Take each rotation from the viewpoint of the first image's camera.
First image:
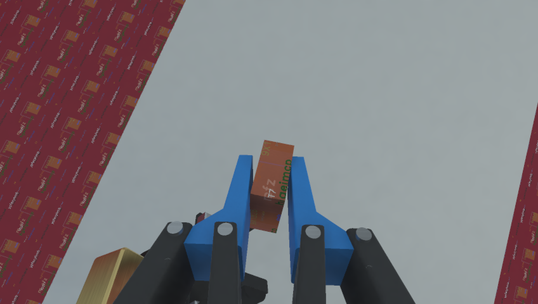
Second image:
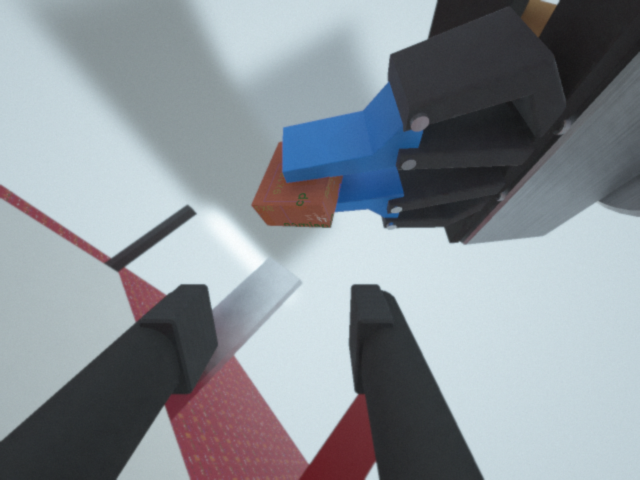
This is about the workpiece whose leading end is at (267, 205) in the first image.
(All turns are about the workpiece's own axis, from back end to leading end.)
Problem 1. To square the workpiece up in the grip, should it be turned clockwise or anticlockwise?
anticlockwise
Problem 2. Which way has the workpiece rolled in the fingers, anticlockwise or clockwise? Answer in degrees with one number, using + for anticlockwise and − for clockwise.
-9
